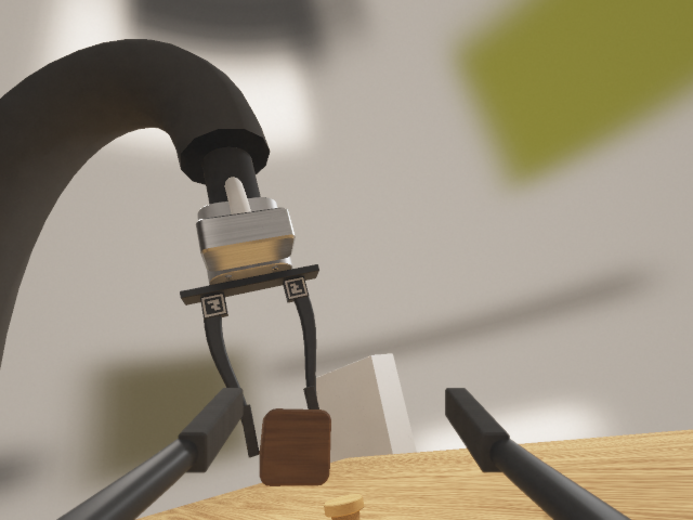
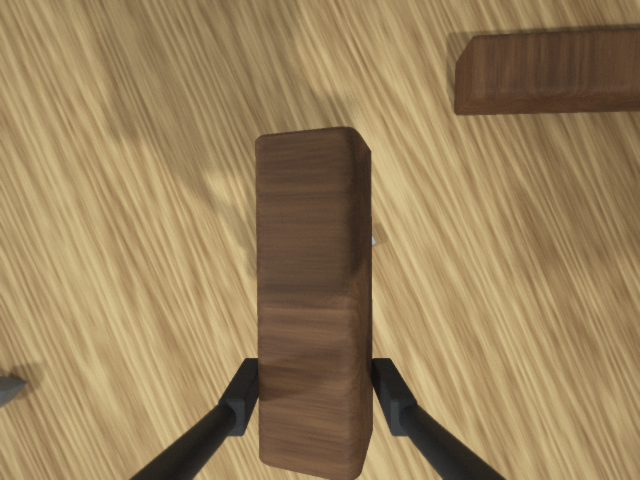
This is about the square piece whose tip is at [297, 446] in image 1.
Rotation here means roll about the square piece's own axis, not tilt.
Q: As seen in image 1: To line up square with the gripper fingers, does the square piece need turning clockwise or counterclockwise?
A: Counterclockwise
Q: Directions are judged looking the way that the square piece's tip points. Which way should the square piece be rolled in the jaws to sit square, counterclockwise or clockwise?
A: Clockwise
